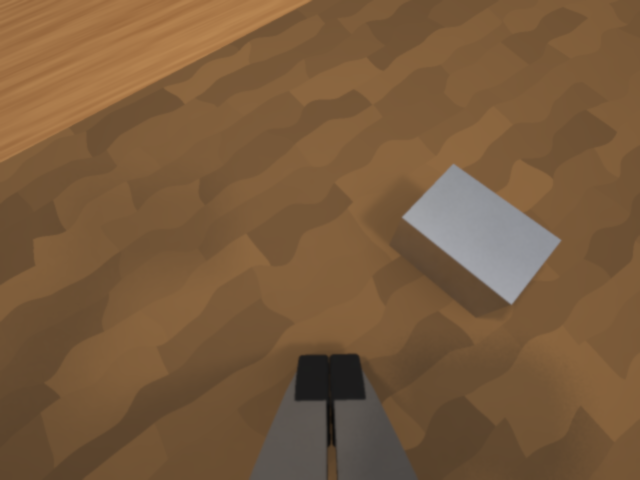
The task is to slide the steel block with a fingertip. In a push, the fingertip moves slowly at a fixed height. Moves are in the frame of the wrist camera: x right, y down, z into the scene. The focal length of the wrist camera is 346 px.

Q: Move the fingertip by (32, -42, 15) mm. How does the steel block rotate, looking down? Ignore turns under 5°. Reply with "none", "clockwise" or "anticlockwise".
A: clockwise
